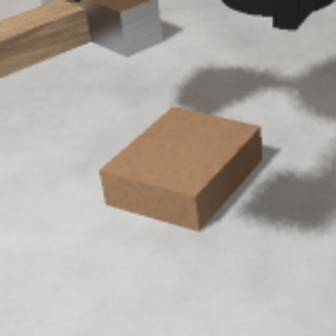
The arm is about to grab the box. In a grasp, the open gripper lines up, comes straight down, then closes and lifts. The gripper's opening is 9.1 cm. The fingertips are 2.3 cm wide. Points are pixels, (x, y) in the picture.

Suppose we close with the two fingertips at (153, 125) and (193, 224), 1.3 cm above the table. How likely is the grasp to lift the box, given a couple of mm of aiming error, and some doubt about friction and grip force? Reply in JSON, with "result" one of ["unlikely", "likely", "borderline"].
{"result": "borderline"}
